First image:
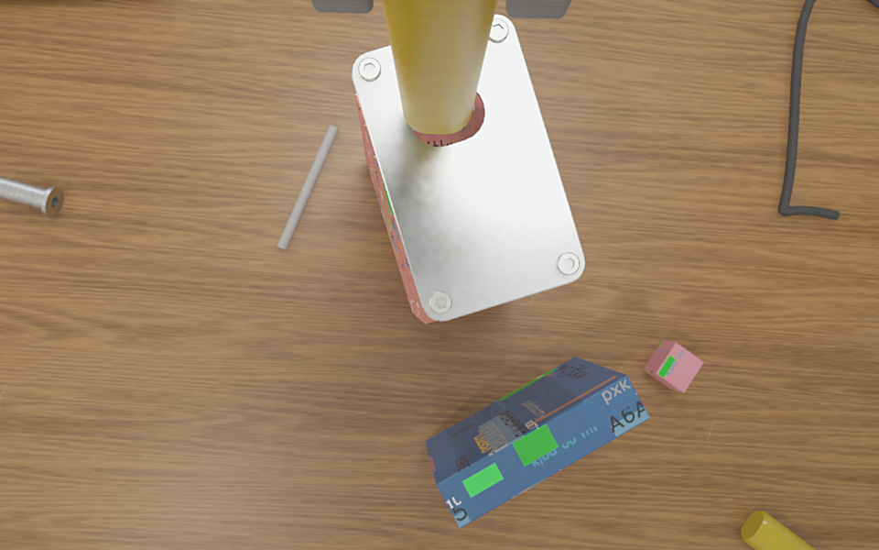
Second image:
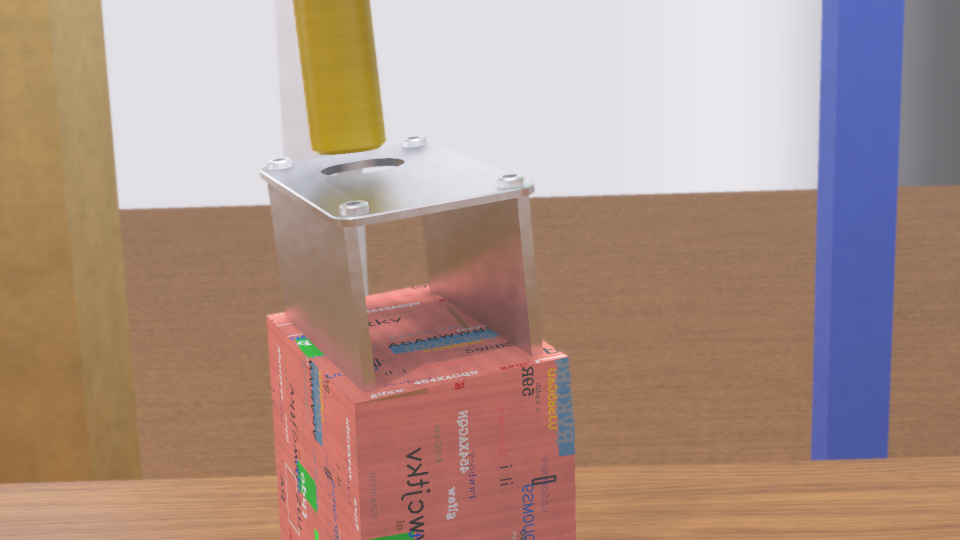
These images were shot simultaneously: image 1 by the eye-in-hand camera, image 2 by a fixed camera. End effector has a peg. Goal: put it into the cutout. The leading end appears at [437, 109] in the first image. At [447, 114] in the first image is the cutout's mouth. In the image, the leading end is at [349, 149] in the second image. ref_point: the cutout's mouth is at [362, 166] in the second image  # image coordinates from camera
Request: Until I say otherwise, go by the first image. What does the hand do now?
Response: Twist the peg 18° counterclockwise, as seen from its tail end. Move the peg 3.0 mm right. Then push it straight in.
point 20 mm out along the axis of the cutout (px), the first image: [449, 95]
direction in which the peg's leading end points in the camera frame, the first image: [-0.01, 0.00, 1.00]
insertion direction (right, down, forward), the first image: [-0.01, 0.00, 1.00]
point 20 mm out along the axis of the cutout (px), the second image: [353, 90]
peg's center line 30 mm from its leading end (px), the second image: [335, 32]
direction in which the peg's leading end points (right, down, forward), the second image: [0.10, 0.96, 0.26]
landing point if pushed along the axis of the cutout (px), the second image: [351, 167]
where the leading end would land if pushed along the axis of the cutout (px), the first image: [437, 113]
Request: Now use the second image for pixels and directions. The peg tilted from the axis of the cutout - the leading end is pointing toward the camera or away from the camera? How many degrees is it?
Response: 0°
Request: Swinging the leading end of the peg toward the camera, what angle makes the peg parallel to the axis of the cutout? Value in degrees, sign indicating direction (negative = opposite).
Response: 0
